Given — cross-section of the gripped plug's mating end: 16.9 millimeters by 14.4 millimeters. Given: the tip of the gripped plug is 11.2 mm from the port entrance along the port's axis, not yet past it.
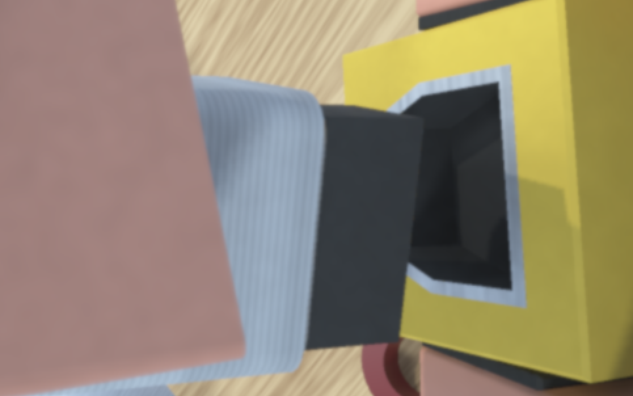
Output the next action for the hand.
Tilt the gripped plug's back end 3° toward the camera, pivoting on its tip. Roll it 13° counterclockwise, as seen from its back end. Move the gripped plug 1.6 mm up in the image and 2.4 mm away from the camera. Then push it straight in.
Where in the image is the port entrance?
(439, 186)
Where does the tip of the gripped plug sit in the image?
(356, 208)
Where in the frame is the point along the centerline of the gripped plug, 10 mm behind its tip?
(245, 211)
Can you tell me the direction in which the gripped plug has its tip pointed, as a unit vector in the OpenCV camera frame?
[0.95, 0.00, 0.30]
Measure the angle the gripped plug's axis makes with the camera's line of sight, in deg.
55°
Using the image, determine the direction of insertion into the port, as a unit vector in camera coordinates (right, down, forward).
[0.93, -0.01, 0.36]
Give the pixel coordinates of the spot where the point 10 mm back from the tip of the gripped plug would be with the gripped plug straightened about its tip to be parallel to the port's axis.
(249, 214)
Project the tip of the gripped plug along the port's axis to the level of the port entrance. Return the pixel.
(461, 203)
